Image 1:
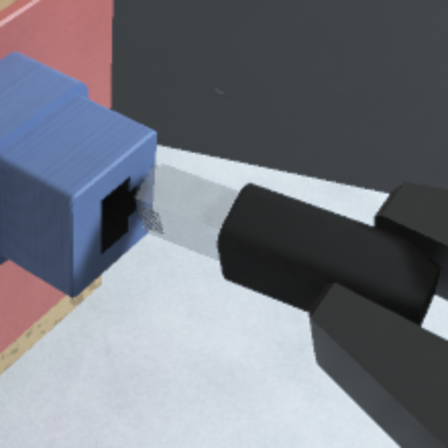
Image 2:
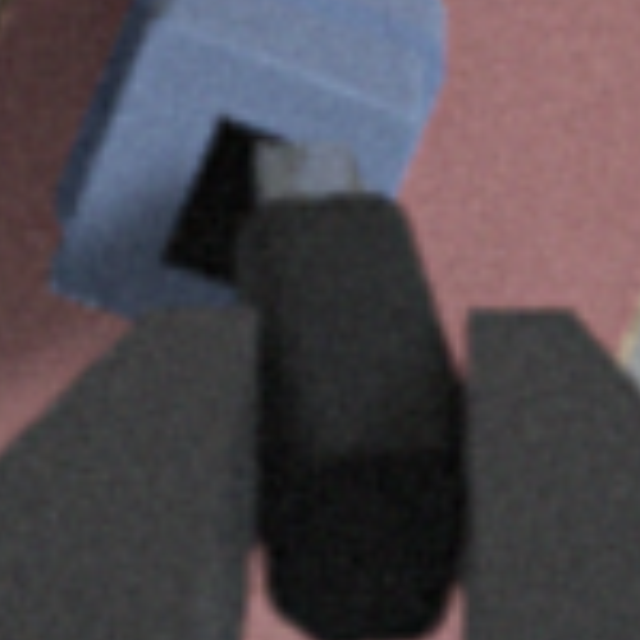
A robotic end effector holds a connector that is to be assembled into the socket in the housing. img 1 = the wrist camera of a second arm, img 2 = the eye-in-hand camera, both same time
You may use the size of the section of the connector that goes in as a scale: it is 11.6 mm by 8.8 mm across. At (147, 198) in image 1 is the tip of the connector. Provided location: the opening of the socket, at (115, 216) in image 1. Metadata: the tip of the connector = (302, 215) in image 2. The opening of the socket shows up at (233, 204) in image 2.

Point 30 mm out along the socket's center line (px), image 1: (276, 304)
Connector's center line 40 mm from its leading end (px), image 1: (394, 291)
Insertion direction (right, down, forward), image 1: [-0.74, -0.43, 0.51]
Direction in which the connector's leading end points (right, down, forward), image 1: [-0.84, -0.35, 0.42]
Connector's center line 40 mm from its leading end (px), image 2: (367, 503)
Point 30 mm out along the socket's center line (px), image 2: (193, 376)
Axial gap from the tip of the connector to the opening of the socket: 2.8 mm
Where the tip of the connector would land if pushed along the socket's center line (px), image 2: (305, 201)
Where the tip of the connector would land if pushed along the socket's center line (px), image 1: (133, 191)
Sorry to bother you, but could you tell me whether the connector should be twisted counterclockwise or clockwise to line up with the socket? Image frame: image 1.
Clockwise
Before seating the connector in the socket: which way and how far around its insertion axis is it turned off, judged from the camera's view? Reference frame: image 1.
counterclockwise 21°
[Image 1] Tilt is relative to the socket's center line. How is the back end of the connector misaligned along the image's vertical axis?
Tilted up
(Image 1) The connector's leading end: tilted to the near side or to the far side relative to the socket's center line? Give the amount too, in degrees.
Near side, 6°
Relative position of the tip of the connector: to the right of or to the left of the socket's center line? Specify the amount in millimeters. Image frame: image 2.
Right, 5.2 mm
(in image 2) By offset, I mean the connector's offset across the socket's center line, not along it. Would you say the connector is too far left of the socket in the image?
No
